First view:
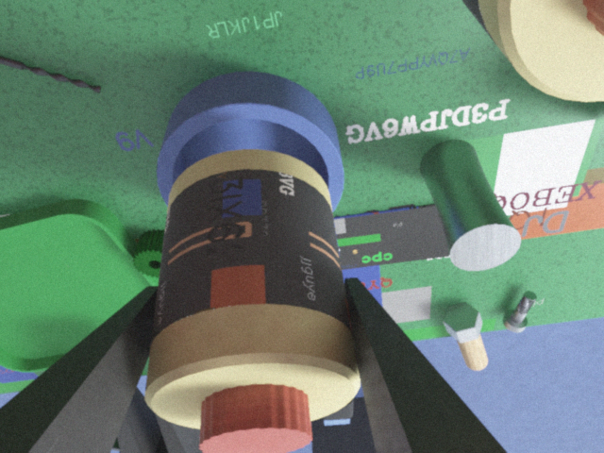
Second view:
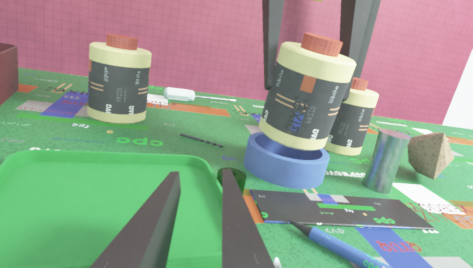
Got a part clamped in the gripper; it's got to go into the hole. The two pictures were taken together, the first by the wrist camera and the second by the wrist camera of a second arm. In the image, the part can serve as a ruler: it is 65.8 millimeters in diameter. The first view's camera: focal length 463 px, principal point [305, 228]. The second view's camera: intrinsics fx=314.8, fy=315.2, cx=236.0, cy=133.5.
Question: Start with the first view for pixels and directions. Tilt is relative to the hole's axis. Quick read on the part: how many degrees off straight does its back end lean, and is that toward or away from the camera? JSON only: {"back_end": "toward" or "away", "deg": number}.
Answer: {"back_end": "away", "deg": 6}
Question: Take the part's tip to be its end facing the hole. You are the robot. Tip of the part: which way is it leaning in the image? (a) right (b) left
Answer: b
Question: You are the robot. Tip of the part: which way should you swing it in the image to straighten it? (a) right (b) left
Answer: a
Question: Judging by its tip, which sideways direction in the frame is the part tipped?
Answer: Left
